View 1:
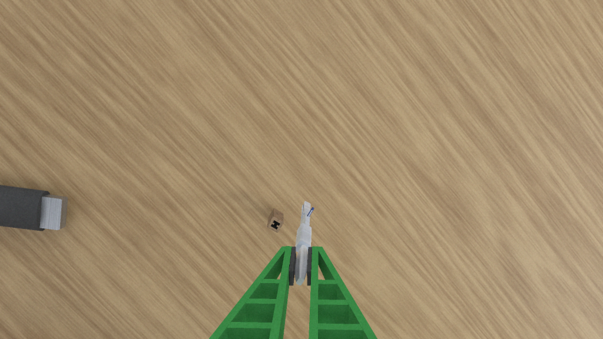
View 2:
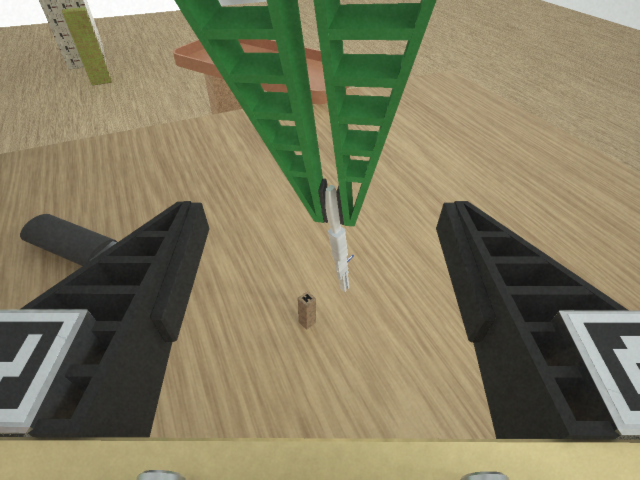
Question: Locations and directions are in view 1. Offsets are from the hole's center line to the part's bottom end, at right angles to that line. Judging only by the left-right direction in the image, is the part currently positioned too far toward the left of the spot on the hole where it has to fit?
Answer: No

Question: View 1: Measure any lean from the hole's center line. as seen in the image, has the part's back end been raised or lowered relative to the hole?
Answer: it's been lowered.

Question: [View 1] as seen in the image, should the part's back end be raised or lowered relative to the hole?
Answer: it should be raised.

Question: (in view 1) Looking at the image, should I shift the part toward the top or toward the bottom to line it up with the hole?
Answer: Shift it toward the bottom of the image.

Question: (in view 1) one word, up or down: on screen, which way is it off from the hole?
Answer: up

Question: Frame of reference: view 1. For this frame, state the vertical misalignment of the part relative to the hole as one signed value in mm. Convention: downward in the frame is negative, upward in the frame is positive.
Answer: +11 mm

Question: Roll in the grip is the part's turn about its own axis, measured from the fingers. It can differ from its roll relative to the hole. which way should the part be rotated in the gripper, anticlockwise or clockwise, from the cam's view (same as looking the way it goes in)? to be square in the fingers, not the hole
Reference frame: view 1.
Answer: anticlockwise

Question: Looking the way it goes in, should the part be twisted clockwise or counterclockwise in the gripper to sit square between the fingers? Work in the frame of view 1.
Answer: It should be twisted counterclockwise in the gripper.

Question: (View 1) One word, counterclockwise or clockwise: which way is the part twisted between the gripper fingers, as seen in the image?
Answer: clockwise

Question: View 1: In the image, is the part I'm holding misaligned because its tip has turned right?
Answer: Yes

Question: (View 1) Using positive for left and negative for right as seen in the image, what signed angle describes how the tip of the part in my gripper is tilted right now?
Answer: -5°

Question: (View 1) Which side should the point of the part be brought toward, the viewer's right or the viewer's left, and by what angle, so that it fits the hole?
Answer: The viewer's left, 5°
